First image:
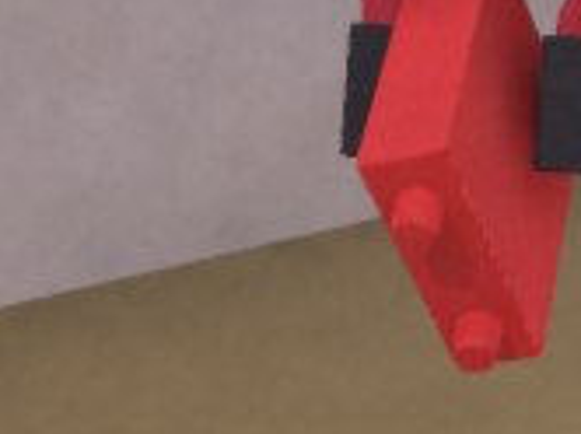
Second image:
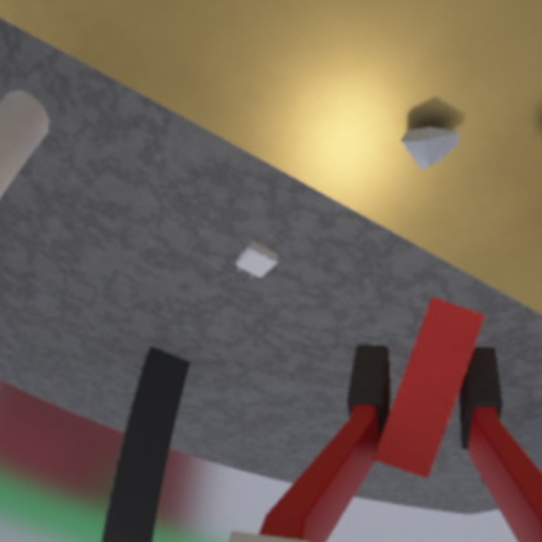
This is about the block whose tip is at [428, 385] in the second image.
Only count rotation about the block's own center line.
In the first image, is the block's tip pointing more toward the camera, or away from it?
toward
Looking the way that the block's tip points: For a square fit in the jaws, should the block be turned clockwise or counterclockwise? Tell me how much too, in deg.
19 degrees counterclockwise
